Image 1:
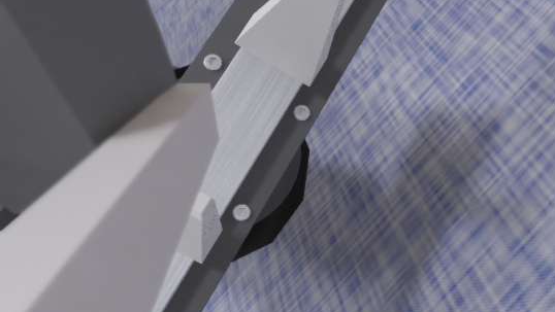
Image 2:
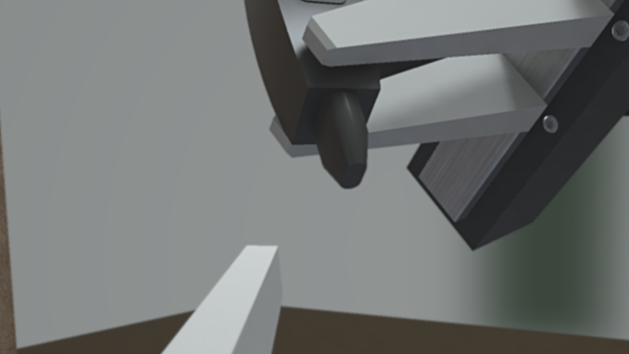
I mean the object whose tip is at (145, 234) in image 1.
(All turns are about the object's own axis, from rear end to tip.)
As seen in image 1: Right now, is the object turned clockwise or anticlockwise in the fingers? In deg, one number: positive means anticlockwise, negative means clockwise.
-6.1
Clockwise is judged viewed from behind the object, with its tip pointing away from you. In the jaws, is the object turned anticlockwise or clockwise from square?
Clockwise
